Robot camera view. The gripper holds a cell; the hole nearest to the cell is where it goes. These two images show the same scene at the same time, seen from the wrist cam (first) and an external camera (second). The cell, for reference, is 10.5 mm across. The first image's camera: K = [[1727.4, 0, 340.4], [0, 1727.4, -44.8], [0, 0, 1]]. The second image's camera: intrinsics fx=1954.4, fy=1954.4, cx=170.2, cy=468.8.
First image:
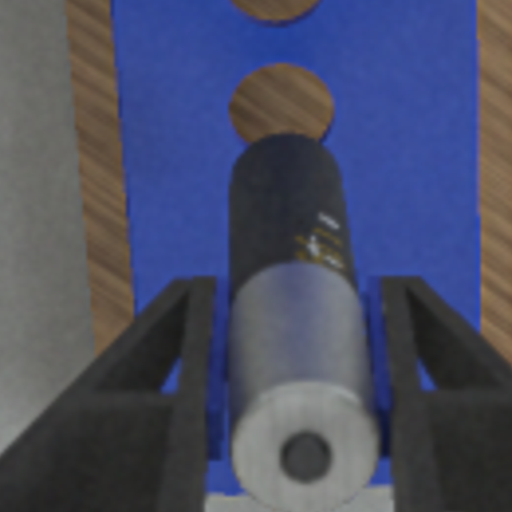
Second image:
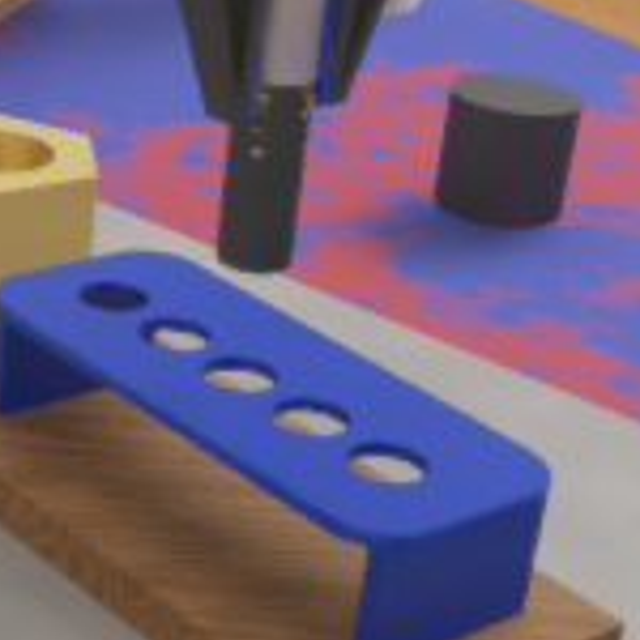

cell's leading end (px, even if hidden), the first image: [285, 182]
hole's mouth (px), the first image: [281, 113]
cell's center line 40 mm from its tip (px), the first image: [303, 420]
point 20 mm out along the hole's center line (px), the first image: [286, 197]
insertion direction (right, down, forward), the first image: [-0.06, -0.30, 0.95]
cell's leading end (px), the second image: [253, 261]
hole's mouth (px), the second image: [239, 373]
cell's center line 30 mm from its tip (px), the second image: [279, 43]
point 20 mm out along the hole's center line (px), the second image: [255, 239]
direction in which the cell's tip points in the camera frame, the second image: [-0.09, 0.88, 0.47]
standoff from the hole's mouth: 16.9 mm
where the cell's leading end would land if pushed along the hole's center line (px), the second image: [239, 373]
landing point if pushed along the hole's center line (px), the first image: [281, 113]
